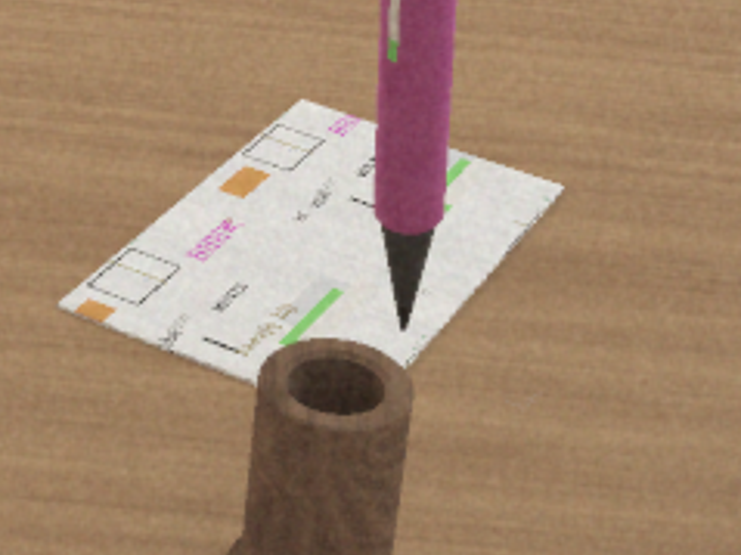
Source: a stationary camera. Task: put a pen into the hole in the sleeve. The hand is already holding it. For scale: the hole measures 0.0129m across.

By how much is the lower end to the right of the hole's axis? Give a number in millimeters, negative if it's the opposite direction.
8
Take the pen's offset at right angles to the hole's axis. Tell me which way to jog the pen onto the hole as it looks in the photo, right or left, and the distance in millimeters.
Left, 8 millimeters
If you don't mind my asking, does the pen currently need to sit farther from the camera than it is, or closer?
closer
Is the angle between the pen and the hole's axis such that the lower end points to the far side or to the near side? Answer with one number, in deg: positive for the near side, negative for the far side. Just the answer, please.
-11
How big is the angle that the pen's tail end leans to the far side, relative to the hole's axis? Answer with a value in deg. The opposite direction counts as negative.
-11
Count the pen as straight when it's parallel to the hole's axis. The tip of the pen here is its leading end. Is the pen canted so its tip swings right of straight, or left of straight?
Right
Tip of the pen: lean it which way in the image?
Left
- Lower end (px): (403, 328)
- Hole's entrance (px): (336, 381)
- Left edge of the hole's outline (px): (287, 374)
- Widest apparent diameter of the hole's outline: 99 px
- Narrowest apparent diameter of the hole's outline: 57 px
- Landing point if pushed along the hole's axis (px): (397, 372)
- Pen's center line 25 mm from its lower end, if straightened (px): (425, 162)
